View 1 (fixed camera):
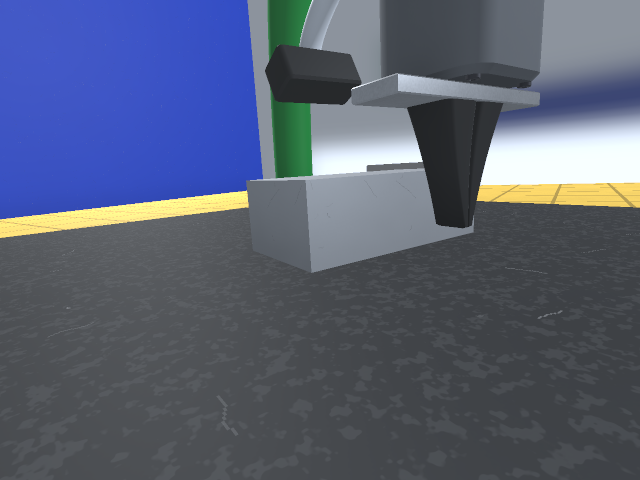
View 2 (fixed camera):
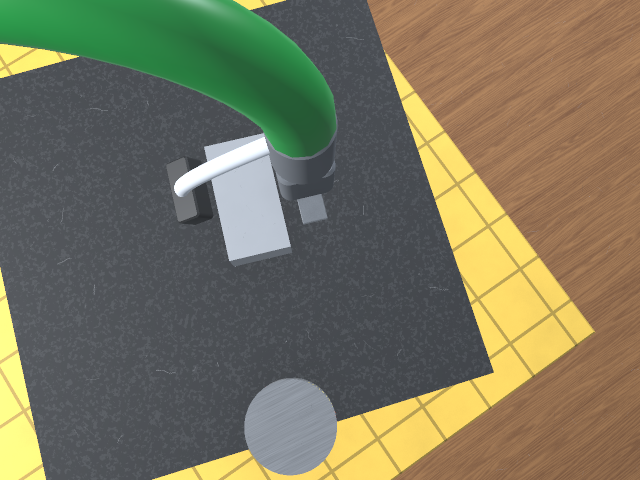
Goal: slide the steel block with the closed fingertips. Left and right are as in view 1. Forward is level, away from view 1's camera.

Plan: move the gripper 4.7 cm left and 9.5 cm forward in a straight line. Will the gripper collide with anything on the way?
Yes
